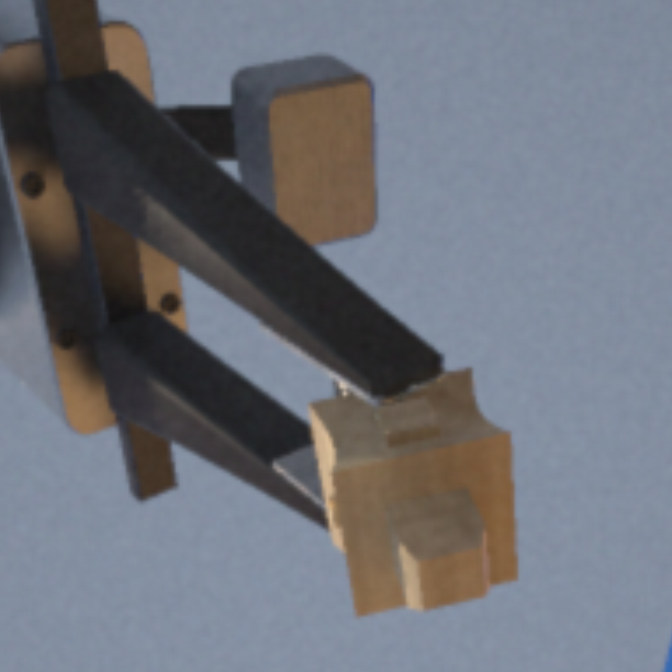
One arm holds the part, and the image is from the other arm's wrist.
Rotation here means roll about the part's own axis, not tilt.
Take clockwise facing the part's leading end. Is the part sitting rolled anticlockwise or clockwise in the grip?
Anticlockwise
